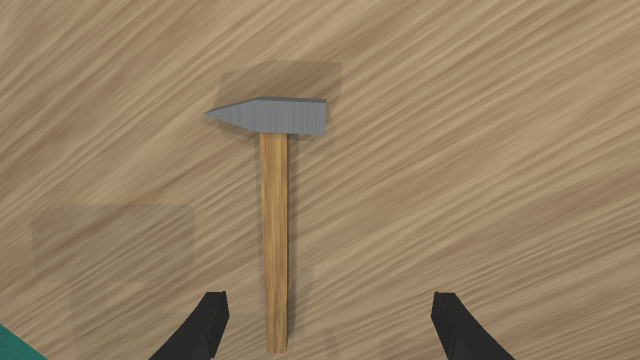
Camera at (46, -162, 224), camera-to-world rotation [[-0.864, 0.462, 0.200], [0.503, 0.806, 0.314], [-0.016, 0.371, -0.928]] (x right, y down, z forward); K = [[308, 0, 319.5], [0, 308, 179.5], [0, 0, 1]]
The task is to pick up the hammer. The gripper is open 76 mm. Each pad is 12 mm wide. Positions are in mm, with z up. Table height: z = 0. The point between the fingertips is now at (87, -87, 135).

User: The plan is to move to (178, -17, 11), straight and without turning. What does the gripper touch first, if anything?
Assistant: Nothing

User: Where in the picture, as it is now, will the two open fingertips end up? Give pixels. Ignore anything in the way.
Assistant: (234, 291) and (320, 291)

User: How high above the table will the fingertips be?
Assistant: 11 mm
